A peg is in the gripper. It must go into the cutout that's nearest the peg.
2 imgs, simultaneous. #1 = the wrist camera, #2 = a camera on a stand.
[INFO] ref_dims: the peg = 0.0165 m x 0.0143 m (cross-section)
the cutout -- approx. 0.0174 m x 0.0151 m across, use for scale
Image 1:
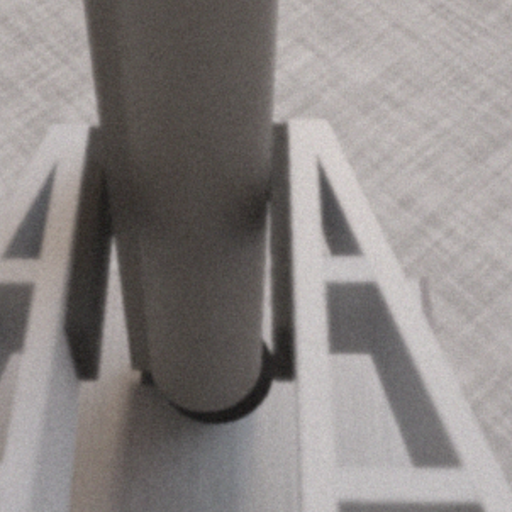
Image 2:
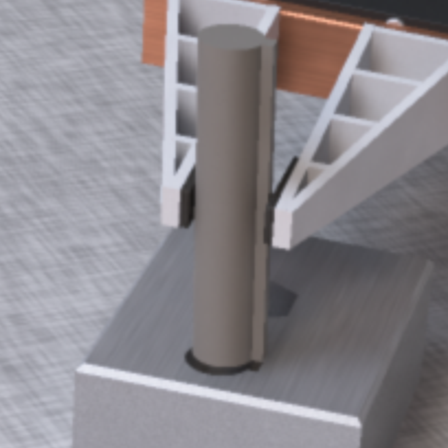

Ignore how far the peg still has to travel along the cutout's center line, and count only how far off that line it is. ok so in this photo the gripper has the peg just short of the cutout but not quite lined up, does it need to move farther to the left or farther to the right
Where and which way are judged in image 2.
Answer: farther to the left
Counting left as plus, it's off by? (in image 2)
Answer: -1.2 mm
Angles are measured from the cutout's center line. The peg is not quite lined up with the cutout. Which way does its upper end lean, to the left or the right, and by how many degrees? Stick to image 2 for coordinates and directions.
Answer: To the left, 3°
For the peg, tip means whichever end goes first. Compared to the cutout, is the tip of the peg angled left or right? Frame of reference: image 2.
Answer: Right.
